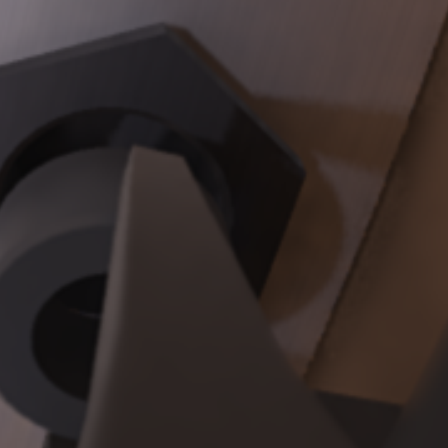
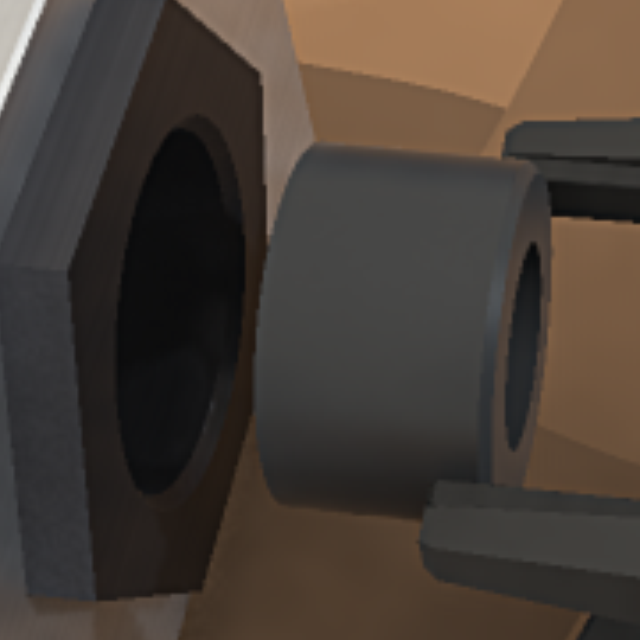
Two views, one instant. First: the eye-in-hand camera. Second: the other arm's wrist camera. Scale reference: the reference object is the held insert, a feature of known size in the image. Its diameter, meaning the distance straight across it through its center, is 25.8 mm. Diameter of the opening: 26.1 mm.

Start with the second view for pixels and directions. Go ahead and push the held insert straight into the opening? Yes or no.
Yes. It's lined up and straight, so slide it straight in.
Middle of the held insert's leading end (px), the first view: [109, 260]
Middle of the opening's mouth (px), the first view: [109, 223]
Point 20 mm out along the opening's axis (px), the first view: [111, 316]
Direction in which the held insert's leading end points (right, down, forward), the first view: [0.04, -0.36, 0.93]
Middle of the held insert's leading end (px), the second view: [307, 324]
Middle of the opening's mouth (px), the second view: [186, 314]
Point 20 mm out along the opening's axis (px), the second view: [463, 341]
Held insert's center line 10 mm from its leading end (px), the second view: [446, 339]
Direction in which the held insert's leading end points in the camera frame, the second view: [-0.99, -0.10, 0.09]
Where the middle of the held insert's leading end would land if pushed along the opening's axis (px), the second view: [185, 313]
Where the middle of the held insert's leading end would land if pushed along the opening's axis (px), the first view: [108, 223]
